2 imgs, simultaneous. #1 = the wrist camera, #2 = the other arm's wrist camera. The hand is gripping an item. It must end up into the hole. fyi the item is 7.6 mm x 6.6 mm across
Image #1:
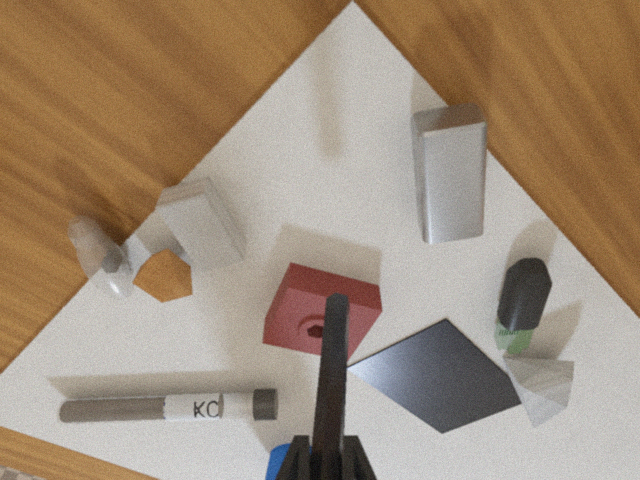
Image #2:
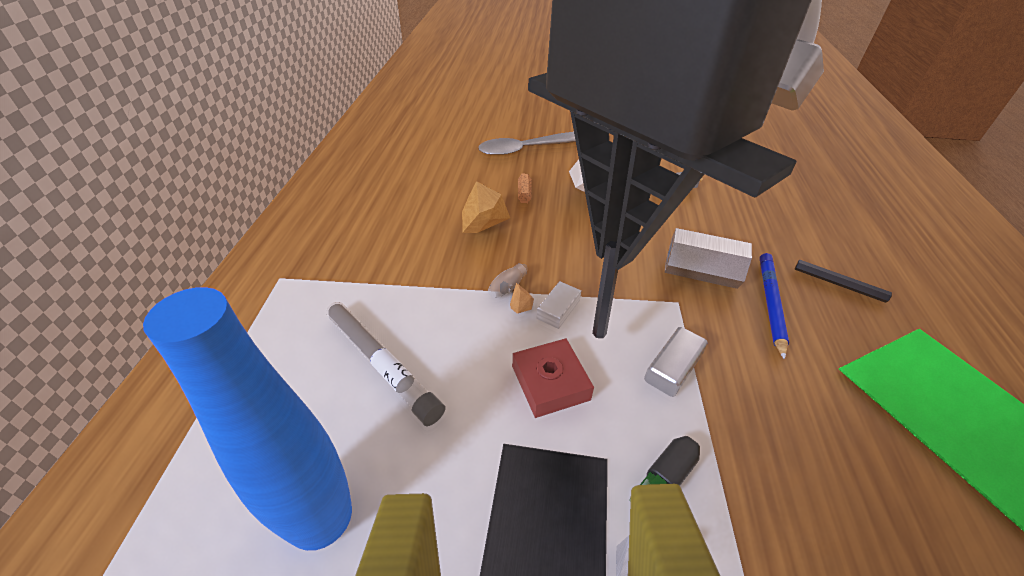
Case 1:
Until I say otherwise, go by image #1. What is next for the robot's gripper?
Swing the item's tail end 5° right and 4° away from the camera, pivoting on its leading end. Twist it 4° clockwise, as seen from its tail end. Shift the item 7 mm left and 29 mm away from the camera. Then slide it straight in.
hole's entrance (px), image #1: [317, 331]
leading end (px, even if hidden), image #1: [338, 300]
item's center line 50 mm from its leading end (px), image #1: [326, 459]
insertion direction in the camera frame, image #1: [-0.01, -0.66, 0.75]
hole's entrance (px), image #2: [550, 367]
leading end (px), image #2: [599, 334]
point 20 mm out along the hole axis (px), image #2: [552, 343]
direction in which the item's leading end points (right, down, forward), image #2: [-0.02, 0.78, 0.62]
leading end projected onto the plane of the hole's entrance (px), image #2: [596, 347]
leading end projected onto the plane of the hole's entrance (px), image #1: [337, 274]
